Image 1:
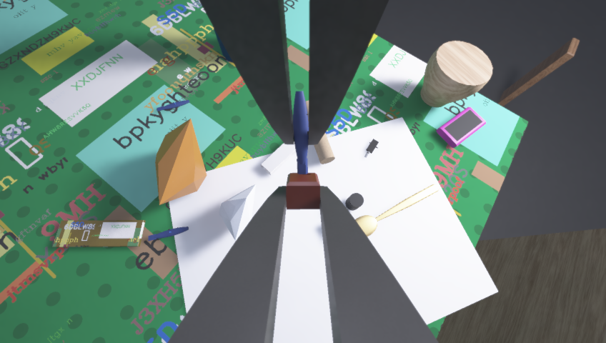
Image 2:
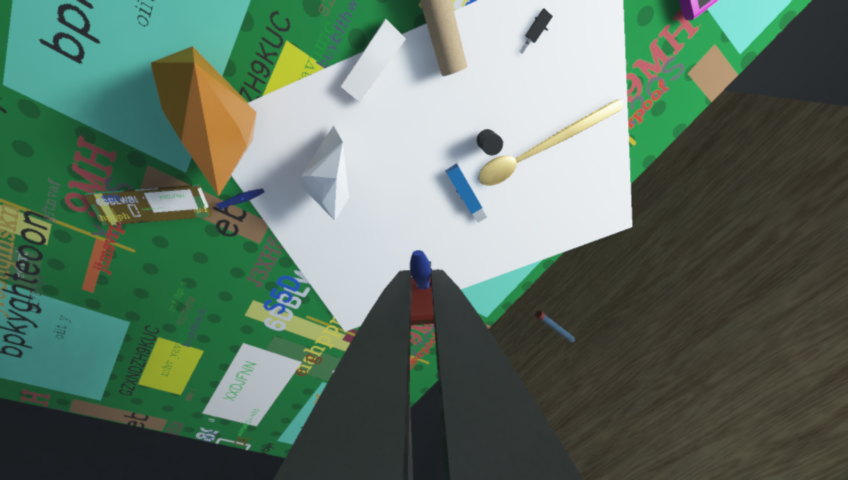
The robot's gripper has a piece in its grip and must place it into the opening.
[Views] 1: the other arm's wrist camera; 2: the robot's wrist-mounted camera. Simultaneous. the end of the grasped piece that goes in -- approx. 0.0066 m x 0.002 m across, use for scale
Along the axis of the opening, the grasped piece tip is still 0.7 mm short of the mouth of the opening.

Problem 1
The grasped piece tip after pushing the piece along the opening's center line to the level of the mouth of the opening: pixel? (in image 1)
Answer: [302, 174]
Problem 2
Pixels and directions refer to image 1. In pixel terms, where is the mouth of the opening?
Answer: [306, 174]
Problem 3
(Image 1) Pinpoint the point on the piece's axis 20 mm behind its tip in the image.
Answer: [301, 141]
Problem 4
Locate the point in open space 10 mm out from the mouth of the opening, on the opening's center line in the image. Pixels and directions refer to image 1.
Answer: [306, 158]
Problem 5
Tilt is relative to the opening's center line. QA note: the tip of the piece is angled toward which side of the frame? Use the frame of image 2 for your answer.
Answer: Right
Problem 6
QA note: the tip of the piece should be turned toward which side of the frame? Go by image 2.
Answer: Left
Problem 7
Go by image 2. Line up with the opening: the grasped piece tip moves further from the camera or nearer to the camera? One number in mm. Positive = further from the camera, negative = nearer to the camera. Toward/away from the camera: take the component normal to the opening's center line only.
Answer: 1.7
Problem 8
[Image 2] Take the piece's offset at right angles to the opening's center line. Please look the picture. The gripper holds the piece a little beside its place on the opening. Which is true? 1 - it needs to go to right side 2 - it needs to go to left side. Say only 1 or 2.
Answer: 1
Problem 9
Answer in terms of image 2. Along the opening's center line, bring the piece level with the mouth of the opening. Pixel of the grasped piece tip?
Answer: [423, 287]
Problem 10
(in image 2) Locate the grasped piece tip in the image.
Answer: [423, 287]
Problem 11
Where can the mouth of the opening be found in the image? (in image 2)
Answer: [427, 284]
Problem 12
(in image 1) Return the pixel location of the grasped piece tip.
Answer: [302, 173]
